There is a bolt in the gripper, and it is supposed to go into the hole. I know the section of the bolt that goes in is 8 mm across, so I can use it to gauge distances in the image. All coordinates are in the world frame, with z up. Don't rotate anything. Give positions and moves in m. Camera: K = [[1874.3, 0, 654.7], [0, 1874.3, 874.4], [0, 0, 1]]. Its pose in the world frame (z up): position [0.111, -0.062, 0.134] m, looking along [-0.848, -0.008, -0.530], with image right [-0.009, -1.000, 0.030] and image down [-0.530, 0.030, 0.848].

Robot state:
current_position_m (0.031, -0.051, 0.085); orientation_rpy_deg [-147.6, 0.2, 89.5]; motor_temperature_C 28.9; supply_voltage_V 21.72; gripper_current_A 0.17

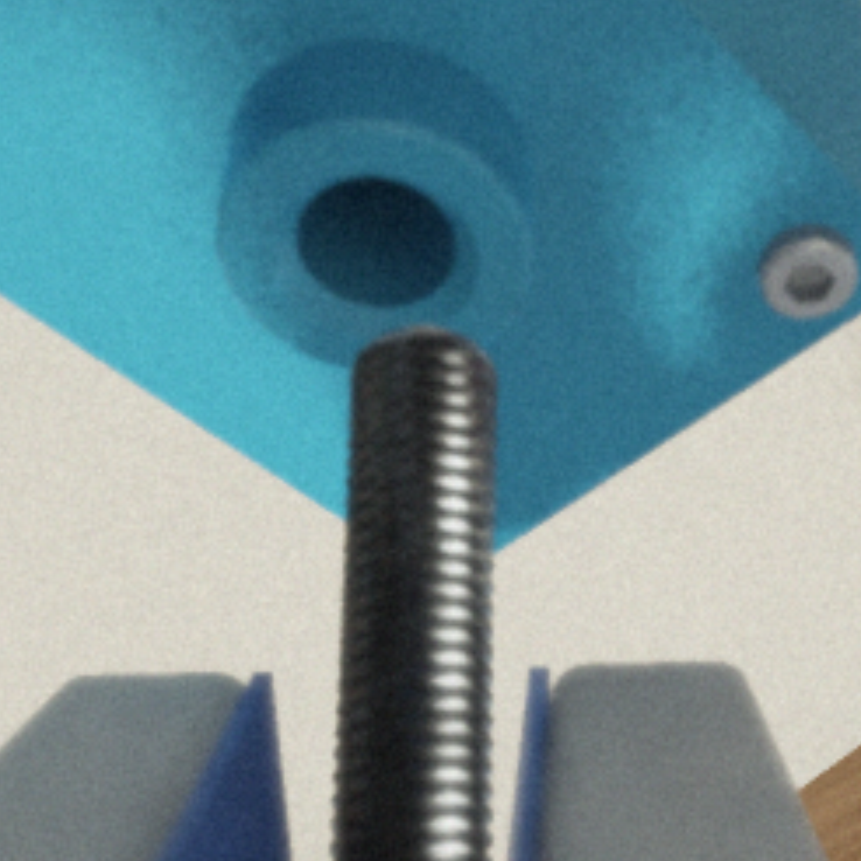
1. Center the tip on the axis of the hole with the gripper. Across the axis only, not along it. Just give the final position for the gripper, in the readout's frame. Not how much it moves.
(0.032, -0.048, 0.085)
